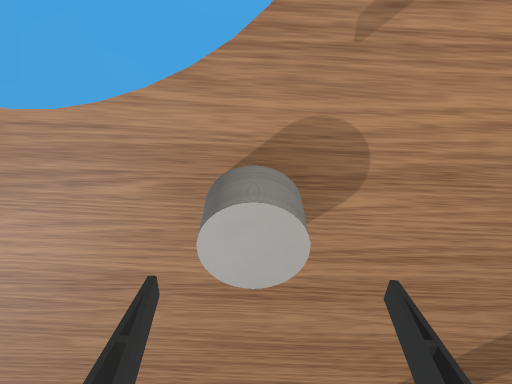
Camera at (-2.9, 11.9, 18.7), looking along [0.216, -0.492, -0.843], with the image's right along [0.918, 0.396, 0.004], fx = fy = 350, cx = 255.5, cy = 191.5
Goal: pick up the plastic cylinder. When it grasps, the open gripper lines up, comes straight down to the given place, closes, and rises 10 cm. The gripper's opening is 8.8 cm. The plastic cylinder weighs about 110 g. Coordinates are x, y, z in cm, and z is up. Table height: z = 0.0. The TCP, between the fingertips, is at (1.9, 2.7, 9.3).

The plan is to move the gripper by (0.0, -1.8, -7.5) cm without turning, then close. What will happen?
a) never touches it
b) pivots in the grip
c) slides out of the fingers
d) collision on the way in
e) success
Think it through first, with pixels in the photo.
Open fingertips: (179, 208) and (328, 211)
Their height above the table: 1.8 cm
Way in: clear.
The fingers overlap it by 2.2 cm from their tips.
Width at the pads: 6.1 cm
Once gripped, the pads press on it about 10° from head-on.
Weight: about 110 g
Center of mass: (253, 227), 1.1 cm horizontally from the middle of where it's gripped
The pads can hold that.
Answer: e

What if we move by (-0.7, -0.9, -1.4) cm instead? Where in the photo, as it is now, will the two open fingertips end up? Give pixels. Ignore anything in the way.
(144, 269) and (350, 273)

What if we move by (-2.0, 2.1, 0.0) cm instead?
(116, 229) and (372, 235)

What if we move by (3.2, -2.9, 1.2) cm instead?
(209, 372) and (420, 375)

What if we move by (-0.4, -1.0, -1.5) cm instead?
(152, 270) and (355, 274)
